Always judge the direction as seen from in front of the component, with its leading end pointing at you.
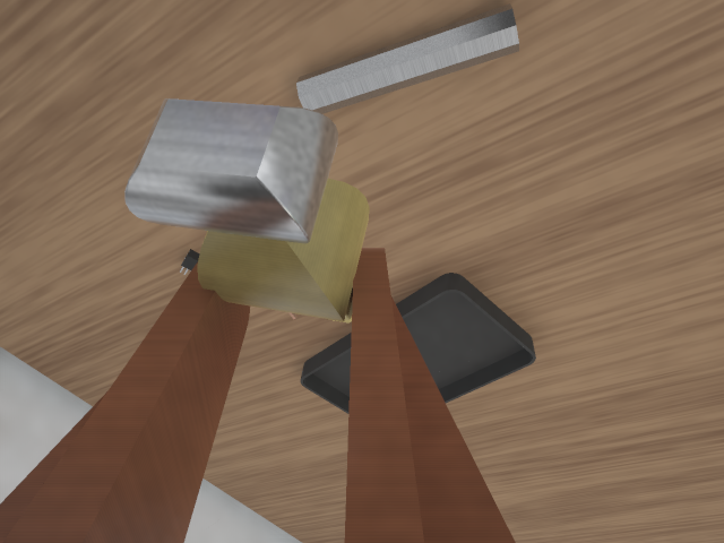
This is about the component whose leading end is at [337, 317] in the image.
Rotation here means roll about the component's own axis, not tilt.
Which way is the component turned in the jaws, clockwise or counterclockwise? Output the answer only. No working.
Counterclockwise
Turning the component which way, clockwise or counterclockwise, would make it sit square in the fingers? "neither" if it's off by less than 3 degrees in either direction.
Clockwise
